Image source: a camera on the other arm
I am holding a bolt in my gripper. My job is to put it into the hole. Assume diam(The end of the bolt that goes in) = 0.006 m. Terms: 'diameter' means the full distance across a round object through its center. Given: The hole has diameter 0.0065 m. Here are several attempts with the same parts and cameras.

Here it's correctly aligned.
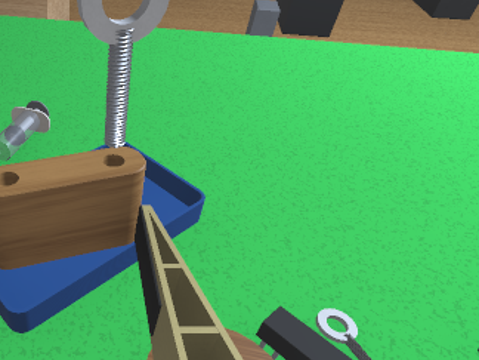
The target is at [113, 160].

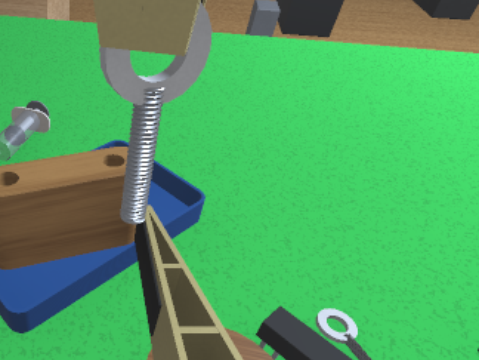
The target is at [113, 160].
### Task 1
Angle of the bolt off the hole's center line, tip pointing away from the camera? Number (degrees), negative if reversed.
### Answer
-7.1

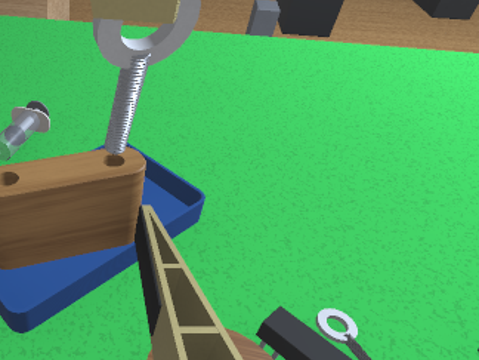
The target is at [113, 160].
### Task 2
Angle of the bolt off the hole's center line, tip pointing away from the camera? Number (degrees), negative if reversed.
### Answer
16.5
